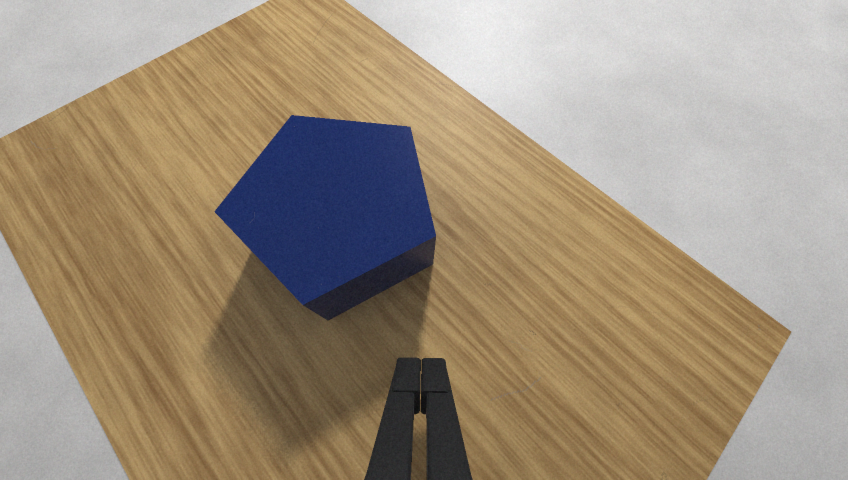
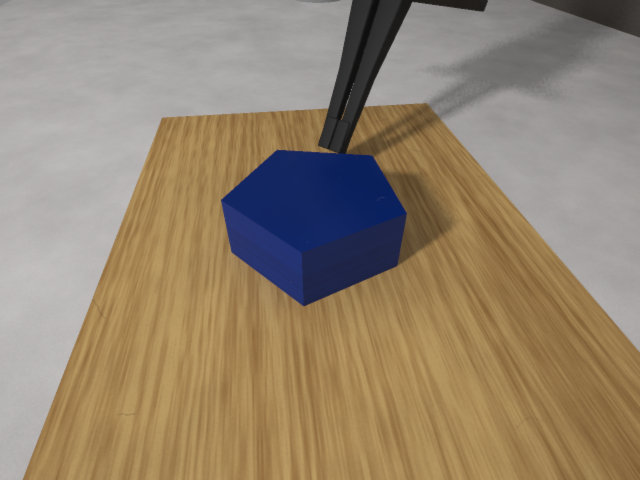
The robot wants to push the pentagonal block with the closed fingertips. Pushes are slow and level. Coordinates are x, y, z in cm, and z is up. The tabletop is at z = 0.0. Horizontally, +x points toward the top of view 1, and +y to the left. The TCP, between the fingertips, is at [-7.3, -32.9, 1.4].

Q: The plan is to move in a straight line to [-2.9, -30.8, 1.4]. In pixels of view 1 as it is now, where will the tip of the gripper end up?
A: [369, 254]

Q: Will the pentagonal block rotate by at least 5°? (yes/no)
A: no

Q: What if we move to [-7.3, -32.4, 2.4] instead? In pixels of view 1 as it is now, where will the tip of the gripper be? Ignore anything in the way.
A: [405, 367]

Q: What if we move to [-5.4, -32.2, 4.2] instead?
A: [398, 301]

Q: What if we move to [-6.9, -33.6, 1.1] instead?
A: [441, 357]

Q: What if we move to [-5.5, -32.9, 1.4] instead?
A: [421, 317]

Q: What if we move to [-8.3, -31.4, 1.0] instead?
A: [377, 398]
